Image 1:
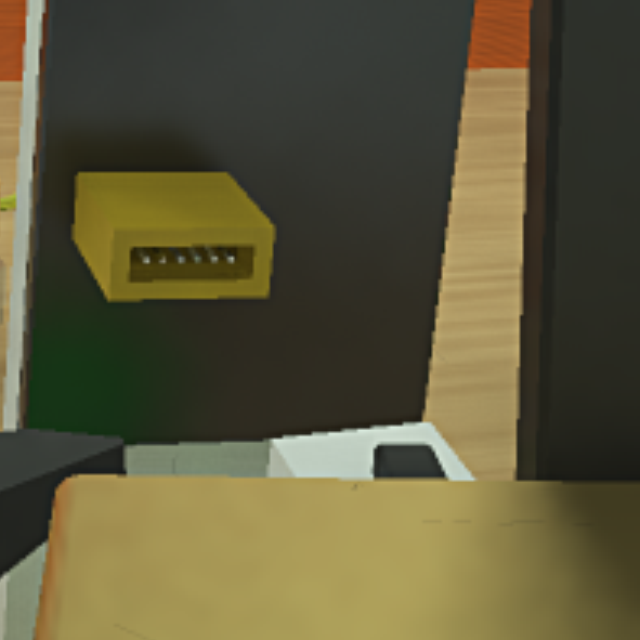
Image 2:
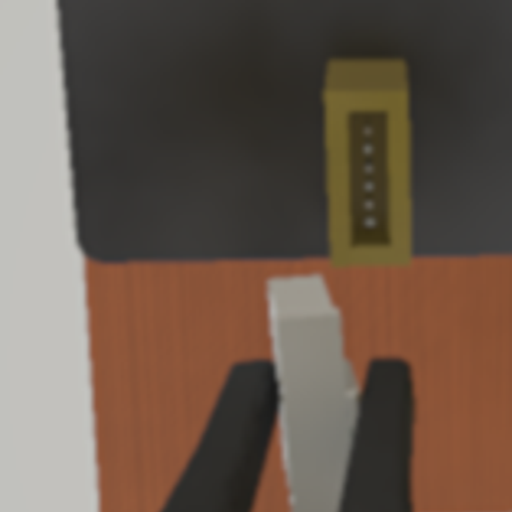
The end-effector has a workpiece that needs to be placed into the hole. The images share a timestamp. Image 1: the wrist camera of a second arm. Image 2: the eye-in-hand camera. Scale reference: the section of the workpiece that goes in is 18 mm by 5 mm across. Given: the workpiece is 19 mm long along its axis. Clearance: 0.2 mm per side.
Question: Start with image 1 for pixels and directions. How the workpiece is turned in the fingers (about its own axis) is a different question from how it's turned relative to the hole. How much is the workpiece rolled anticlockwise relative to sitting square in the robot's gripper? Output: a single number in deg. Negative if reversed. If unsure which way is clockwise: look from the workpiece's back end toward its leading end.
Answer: 1
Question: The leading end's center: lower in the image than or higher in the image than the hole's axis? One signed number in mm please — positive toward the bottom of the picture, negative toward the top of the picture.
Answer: -6.6
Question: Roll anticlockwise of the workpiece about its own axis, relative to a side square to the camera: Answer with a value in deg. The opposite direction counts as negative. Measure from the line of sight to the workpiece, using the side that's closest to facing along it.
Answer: -35
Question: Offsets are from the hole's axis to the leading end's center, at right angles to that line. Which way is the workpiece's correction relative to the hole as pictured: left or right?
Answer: Right
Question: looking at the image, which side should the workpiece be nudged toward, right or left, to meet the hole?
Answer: right
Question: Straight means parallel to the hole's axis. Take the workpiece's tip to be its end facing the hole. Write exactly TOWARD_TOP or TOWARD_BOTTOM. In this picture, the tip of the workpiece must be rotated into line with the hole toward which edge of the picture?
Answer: TOWARD_BOTTOM
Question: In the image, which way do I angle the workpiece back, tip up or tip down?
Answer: Tip down
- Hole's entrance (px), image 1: [192, 263]
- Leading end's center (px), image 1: [347, 448]
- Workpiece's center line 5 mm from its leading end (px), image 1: [366, 475]
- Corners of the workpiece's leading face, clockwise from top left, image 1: [270, 437], [428, 420], [423, 460], [266, 477]
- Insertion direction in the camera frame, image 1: [-0.20, -0.27, 0.94]
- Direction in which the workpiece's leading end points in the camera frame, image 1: [-0.25, -0.37, 0.90]
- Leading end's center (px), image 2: [302, 367]
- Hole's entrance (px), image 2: [368, 179]
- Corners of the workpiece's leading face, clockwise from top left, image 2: [267, 279], [320, 274], [335, 452], [283, 457]
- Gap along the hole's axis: 69.2 mm
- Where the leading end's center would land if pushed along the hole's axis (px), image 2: [320, 198]
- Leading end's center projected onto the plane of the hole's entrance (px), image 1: [179, 221]
